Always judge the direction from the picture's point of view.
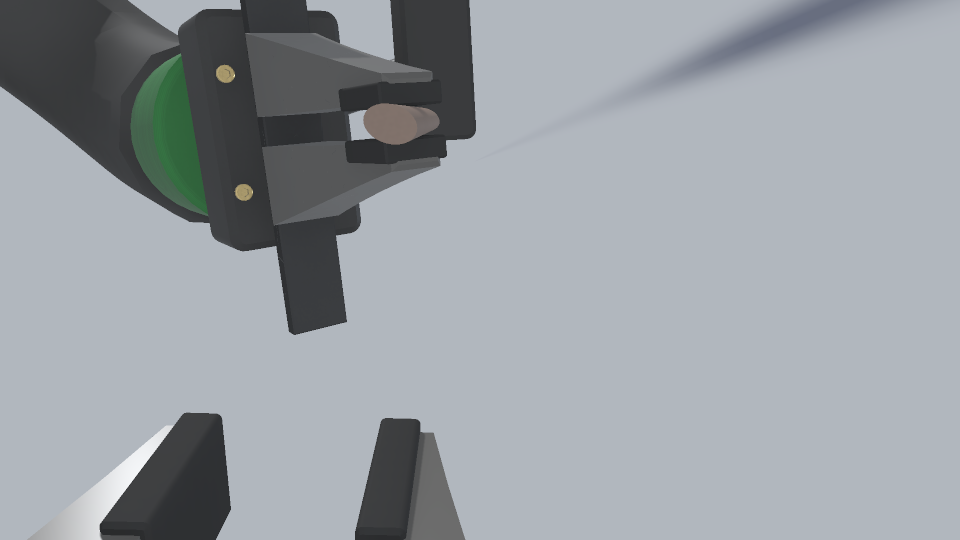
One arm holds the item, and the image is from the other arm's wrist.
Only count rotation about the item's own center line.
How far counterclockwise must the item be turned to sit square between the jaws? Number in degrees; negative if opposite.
+20
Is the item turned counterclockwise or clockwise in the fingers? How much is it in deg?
20° clockwise
